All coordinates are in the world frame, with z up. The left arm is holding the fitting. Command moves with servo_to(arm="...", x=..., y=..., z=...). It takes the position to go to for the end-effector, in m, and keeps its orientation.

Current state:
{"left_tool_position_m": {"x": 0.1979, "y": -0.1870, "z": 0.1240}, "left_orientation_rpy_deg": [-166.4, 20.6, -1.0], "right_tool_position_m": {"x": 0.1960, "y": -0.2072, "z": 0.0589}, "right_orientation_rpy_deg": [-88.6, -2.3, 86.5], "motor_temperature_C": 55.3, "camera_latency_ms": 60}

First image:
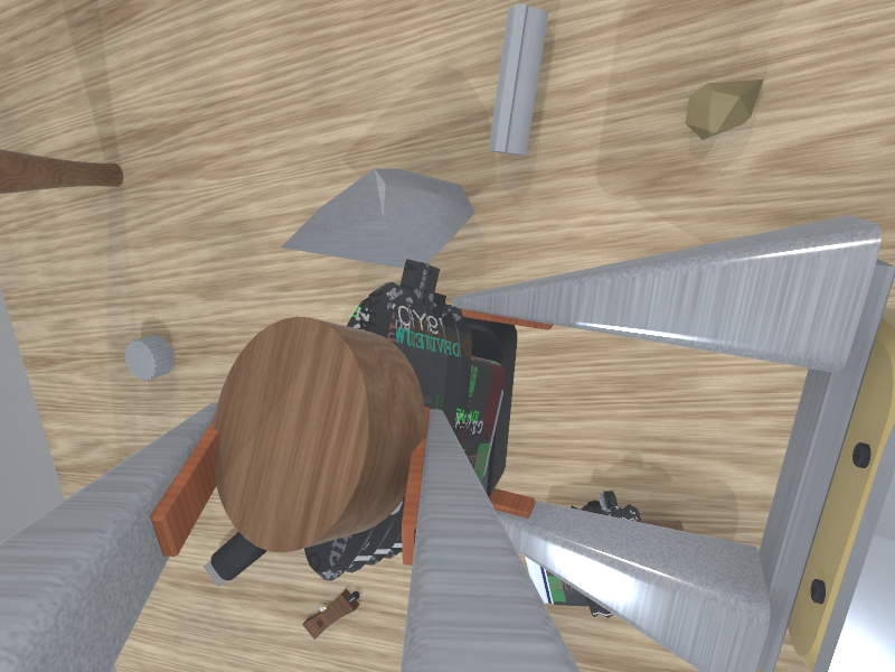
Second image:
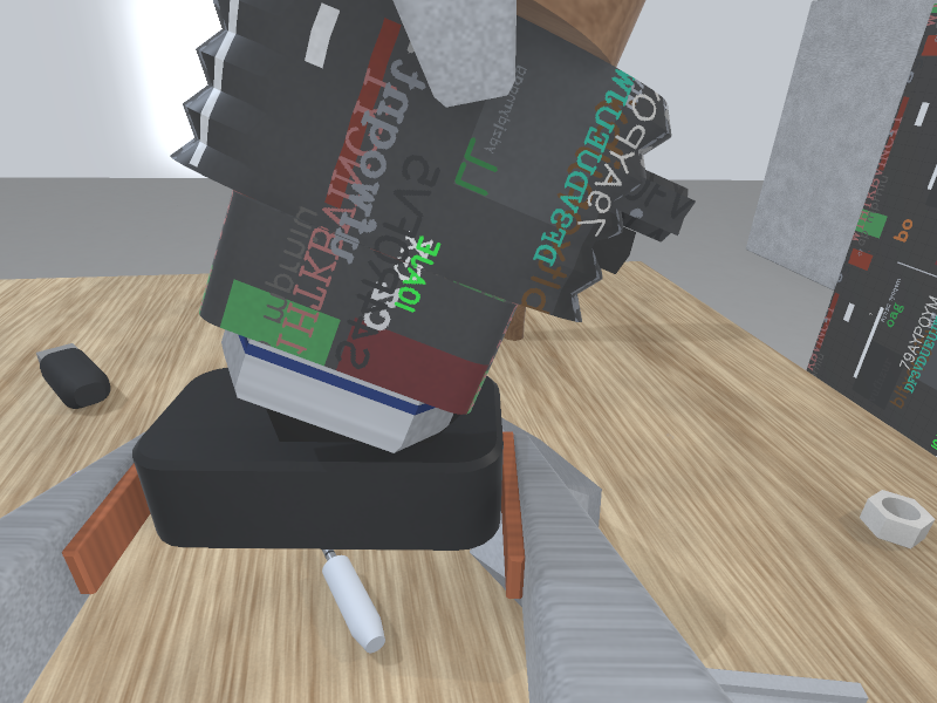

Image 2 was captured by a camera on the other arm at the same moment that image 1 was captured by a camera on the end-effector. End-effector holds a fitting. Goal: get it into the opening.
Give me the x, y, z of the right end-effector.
{"x": 0.1960, "y": -0.2072, "z": 0.0589}
